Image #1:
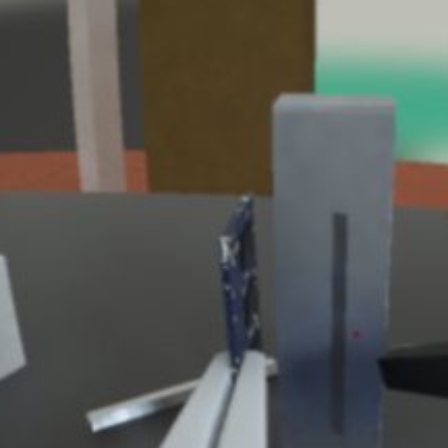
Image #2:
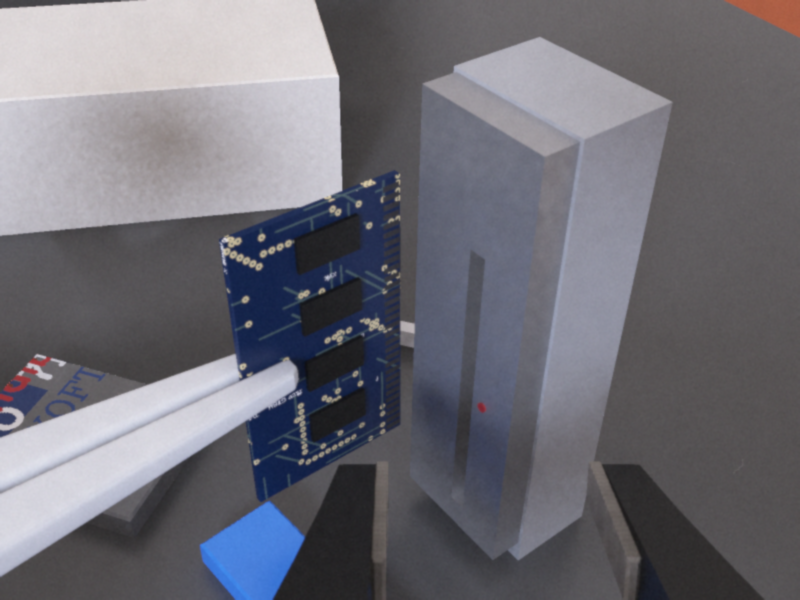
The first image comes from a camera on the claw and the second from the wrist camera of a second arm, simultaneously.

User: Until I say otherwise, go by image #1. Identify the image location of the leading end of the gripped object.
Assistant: (256, 309)
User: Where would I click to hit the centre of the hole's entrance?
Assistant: (338, 333)
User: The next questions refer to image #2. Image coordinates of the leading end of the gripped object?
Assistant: (398, 310)
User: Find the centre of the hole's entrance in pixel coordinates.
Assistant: (466, 392)
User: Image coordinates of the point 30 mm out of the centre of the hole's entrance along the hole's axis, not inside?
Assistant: (336, 465)
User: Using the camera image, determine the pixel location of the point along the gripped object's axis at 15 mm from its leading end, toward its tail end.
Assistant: (336, 340)
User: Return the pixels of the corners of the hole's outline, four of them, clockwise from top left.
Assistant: (470, 249), (485, 259), (462, 507), (451, 496)
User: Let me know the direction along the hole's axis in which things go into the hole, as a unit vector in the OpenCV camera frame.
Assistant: [0.79, -0.38, 0.48]
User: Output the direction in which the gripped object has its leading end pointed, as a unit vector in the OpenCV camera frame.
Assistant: [0.79, -0.38, 0.48]
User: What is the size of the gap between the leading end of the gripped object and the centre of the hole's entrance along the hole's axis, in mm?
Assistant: 0
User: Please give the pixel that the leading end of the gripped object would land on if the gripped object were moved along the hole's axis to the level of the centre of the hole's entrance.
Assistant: (399, 309)
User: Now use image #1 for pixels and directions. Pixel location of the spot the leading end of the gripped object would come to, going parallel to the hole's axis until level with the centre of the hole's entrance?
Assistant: (256, 309)
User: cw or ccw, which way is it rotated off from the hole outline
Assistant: ccw
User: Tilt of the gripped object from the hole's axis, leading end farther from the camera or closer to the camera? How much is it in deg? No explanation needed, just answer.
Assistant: 0.0 degrees
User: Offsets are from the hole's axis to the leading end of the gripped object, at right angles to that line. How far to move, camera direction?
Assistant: 3 mm away from the camera.
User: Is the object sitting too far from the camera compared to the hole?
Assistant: No
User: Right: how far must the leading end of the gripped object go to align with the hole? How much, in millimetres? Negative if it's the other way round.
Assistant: 22
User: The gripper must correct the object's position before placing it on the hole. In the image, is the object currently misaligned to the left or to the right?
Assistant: To the left
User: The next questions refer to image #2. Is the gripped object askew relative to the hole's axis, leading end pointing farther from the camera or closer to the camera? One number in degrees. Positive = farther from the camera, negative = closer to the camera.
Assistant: 0.0
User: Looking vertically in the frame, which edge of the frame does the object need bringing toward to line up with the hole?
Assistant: The bottom edge
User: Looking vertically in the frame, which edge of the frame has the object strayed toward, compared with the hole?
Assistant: The top edge
